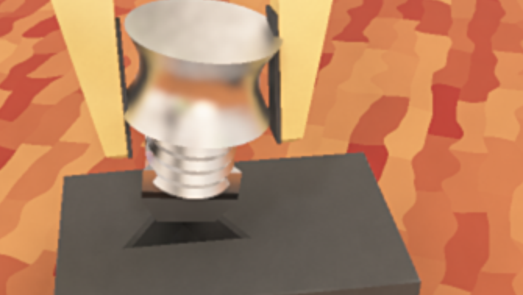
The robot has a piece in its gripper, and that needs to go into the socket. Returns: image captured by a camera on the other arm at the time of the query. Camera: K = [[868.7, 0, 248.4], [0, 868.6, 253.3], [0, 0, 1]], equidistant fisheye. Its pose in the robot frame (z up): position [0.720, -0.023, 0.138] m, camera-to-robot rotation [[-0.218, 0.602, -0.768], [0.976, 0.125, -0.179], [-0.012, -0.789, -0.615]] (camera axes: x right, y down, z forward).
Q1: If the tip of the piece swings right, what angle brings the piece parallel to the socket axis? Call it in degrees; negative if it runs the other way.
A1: 8.0
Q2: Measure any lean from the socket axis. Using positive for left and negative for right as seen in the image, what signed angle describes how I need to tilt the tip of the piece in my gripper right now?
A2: -8.0°
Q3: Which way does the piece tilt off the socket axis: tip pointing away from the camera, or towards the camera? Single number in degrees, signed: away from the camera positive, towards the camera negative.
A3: 0.0
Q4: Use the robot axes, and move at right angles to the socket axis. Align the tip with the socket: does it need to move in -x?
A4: Yes
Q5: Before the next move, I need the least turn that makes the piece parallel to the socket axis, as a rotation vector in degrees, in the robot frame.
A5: [8, 3, 0]
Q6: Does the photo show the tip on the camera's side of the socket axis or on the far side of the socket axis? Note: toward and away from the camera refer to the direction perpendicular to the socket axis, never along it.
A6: Camera's side
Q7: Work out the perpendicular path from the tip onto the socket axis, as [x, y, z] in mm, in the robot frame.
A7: [-1.9, -0.8, 0.0]
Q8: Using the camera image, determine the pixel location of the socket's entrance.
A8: (184, 221)
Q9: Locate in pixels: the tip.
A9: (184, 211)
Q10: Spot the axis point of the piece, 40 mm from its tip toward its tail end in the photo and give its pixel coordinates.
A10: (201, 51)
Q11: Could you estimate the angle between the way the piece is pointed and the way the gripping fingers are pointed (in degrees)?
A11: 12.5°
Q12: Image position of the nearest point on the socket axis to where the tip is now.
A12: (183, 206)
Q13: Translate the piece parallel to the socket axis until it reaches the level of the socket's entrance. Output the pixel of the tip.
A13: (185, 226)
